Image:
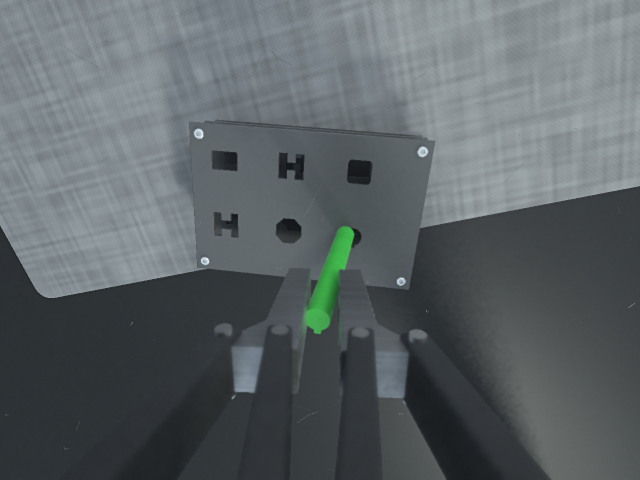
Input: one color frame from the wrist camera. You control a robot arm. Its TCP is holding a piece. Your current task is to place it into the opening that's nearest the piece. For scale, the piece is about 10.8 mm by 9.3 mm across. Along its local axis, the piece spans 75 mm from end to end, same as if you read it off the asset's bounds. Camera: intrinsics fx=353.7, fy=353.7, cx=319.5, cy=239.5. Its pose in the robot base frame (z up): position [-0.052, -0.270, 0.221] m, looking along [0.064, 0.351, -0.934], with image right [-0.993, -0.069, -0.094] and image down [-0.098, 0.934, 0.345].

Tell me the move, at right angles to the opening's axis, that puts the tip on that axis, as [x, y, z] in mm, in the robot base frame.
[-4.0, 2.2, 0.0]
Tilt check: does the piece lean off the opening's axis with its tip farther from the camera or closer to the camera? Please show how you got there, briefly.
Tip at (345, 234)
50 mm back along its center line: (329, 282)
If it were straight, that would be at (342, 274)
The difference has a component of 8.8 px farther from the camera
At about 2.2 px/mm, that's 8.8 / 2.2 = 4.0 mm
Its back end leans asin(4.0 / 50) = 5° that way, so its tip points closer to the camera
Answer: Closer
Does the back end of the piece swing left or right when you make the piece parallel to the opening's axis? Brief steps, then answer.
Tip at (345, 234)
50 mm back along its center line: (329, 282)
If it were straight, that would be at (342, 274)
The difference has a component of 12.4 px left
At about 2.44 px/mm, that's 12.4 / 2.44 = 5.1 mm
Its back end leans asin(5.1 / 50) = 6° that way, so its tip points right
Answer: Right
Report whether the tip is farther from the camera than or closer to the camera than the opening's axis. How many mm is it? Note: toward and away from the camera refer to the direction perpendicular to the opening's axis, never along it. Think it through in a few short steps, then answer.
Tip at (345, 234), opening at (352, 237)
Gap along the axis ≈ 2.7 mm
Pushed straight in, it lands at (345, 232)
Its miss has a component of 4.2 px closer to the camera
Scale that way ≈ 1.73 px/mm
Offset = 4.2 / 1.73 = 2.4 mm
Answer: 2.4 mm closer
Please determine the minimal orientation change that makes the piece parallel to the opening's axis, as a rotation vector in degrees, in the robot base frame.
[5, -6, 0]
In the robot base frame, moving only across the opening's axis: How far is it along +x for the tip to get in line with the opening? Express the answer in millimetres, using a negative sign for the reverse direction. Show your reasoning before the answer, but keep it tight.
Move right ≈ 3.9 mm, along [-1.00, -0.05, 0.00]
Move farther from the camera ≈ 2.4 mm, along [-0.05, 1.00, 0.00]
x: 3.9 × -1.0 + 2.4 × -0.05 = -4.0 mm
Answer: -4.0
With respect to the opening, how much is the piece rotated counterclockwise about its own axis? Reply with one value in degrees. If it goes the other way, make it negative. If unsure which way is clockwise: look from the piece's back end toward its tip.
4
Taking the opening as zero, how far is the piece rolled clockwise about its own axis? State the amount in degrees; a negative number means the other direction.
-4
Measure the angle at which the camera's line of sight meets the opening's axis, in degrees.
20
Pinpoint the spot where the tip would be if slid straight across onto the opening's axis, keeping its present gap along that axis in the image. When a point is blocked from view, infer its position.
(352, 238)
